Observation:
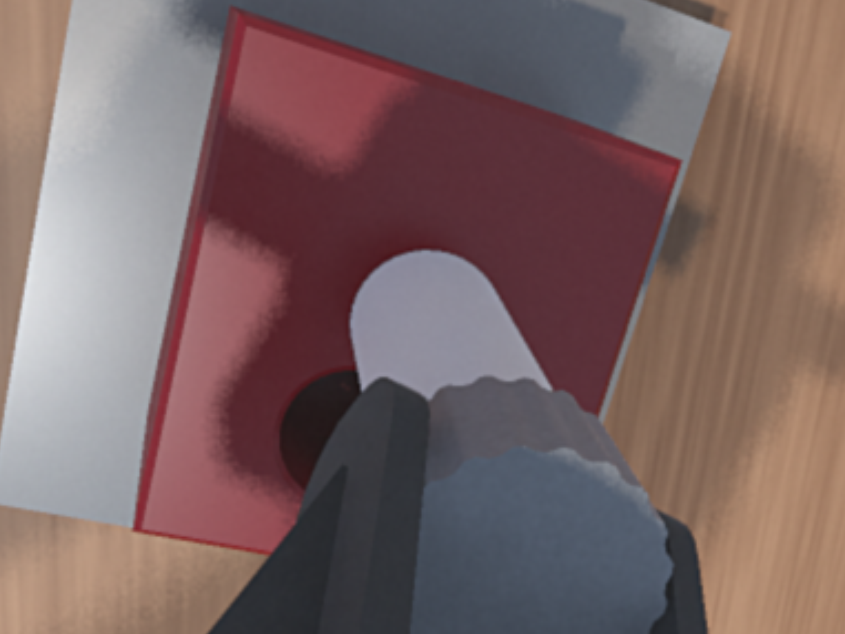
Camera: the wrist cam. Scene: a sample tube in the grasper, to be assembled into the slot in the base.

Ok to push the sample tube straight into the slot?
Not yet. Swing the sample tube's back end 4 deg to the right, pivoting on its leading end. Shift the sample tube 14.1 mm to the left and 12.6 mm further from the camera. Then slide it straight in.
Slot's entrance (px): (353, 441)
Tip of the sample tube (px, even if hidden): (426, 323)
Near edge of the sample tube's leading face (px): (400, 261)
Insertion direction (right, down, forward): [-0.28, -0.40, 0.87]
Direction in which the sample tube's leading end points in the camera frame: [-0.23, -0.45, 0.86]
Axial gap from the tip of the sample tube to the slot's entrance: 8.1 mm
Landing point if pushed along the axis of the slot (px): (416, 307)
